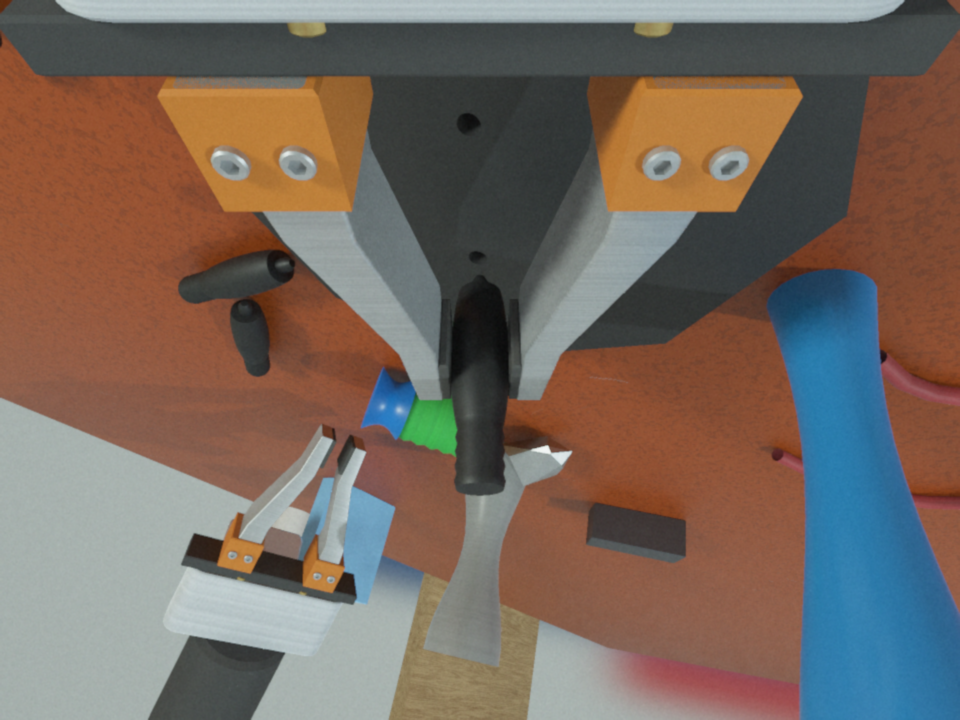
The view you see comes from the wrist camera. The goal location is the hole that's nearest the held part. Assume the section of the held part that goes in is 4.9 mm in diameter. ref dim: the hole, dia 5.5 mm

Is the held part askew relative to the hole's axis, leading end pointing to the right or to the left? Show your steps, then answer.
Leading end at [480, 277]
50 mm back along its center line: [480, 452]
If it were straight, that would be at [435, 446]
The difference has a component of 44.8 px to the right
At about 4.45 px/mm, that's 44.8 / 4.45 = 10.1 mm
Its rear end leans asin(10.1 / 50) = 12° that way, so its leading end points to the left
Answer: left

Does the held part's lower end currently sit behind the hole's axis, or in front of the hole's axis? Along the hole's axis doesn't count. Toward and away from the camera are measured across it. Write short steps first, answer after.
Leading end at [480, 277], hole at [477, 257]
Gap along the axis ≈ 8.7 mm
Pushed straight in, it lands at [486, 254]
Its miss has a component of 5.5 px toward the viewer
Scale that way ≈ 2.39 px/mm
Offset = 5.5 / 2.39 = 2.3 mm
Answer: in front

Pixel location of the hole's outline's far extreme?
[476, 264]

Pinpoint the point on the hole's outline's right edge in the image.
[486, 260]

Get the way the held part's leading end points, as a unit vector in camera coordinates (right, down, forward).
[0.00, -0.87, 0.50]

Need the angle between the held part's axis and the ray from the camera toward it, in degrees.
51°
